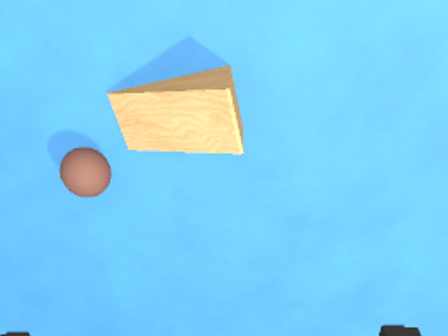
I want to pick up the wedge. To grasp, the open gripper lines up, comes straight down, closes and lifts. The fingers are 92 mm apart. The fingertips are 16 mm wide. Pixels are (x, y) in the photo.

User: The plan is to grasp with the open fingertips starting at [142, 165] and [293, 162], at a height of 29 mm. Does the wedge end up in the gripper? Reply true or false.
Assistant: false
